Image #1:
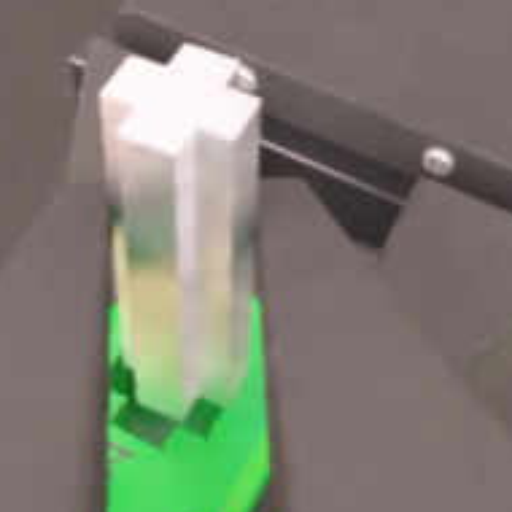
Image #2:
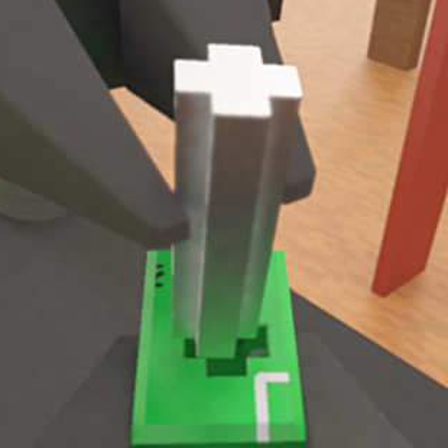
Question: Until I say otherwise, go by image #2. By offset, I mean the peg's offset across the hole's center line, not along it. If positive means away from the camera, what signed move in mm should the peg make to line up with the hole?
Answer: +0.8 mm
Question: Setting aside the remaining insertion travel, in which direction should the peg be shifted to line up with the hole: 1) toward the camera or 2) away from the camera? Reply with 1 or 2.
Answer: 2
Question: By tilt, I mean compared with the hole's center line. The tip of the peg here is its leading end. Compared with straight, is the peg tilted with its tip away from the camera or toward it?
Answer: It's tilted with its tip away from the camera.
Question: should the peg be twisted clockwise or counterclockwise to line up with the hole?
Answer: clockwise
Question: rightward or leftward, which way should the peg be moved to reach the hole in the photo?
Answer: rightward
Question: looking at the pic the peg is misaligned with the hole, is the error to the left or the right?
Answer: to the left
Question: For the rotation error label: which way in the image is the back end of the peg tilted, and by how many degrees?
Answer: Right, 4°
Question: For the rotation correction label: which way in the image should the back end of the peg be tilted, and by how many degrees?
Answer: Left, 4°
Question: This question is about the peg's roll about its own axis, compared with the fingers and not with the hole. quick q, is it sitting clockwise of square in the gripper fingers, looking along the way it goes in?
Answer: yes
